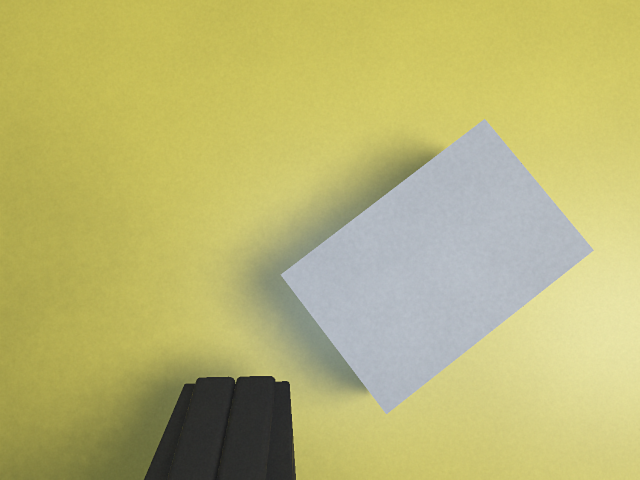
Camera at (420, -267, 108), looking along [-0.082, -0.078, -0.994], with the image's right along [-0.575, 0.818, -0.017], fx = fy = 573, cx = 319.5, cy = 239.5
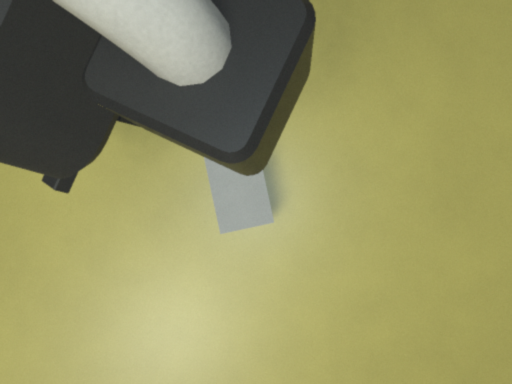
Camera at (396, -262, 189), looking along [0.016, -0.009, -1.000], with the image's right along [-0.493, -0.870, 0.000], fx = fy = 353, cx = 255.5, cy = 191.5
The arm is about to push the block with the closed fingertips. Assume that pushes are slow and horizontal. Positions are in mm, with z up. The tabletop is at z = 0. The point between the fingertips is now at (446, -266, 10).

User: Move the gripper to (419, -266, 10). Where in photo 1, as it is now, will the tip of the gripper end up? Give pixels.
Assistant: (335, 304)

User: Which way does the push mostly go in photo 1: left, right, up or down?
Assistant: up

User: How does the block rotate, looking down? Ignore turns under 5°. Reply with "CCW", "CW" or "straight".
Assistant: CW

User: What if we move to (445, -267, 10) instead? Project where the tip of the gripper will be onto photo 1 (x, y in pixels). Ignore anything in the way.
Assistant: (243, 431)
